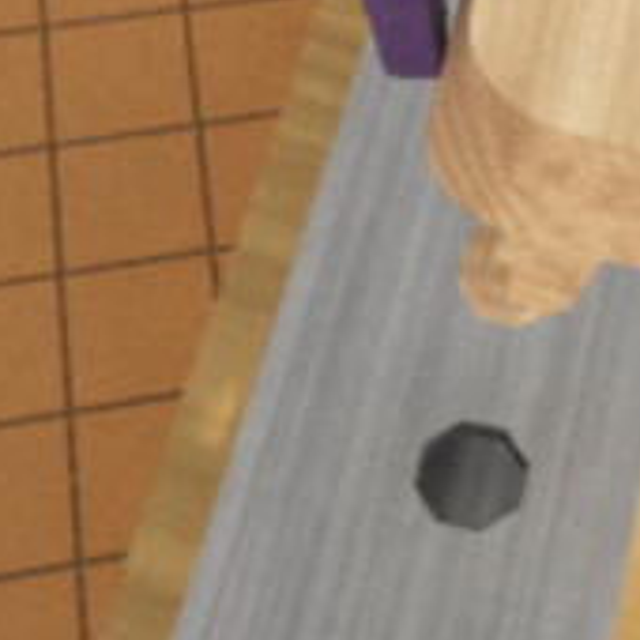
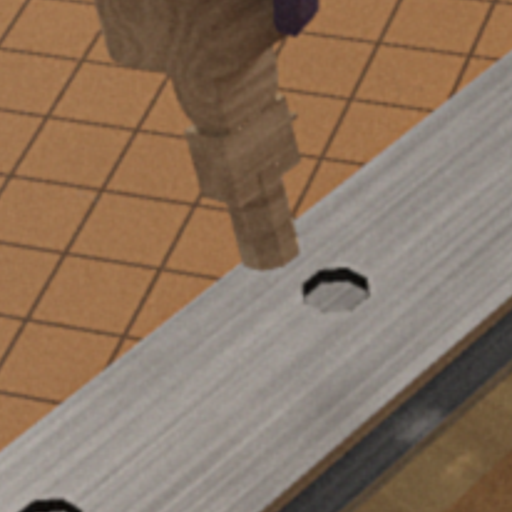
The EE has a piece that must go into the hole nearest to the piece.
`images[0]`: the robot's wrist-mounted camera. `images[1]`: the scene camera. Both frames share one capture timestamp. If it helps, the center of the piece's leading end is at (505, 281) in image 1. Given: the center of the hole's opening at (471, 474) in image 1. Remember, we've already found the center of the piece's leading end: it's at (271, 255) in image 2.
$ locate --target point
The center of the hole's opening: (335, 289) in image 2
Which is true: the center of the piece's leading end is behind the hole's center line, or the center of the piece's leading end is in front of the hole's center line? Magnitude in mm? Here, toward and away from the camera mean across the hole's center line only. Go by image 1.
Behind, 11.6 mm
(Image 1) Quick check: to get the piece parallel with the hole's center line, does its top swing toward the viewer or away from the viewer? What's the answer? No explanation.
Away
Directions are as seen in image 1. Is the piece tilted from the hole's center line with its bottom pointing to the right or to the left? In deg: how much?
Left, 12°
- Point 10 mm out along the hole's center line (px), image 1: (470, 433)
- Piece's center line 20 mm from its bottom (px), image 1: (562, 185)
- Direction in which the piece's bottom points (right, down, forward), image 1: [-0.28, 0.43, 0.86]
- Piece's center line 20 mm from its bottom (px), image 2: (238, 129)
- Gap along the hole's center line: 14.6 mm
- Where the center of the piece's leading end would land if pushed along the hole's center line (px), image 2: (278, 334)
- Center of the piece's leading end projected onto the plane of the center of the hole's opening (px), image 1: (504, 350)
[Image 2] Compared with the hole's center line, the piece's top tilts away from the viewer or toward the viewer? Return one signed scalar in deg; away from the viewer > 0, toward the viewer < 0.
10
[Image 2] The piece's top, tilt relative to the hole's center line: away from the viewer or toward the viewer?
Away
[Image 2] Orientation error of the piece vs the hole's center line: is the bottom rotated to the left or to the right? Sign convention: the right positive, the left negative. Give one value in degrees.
8
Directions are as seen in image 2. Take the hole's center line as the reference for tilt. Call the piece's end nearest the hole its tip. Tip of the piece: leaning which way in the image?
Right
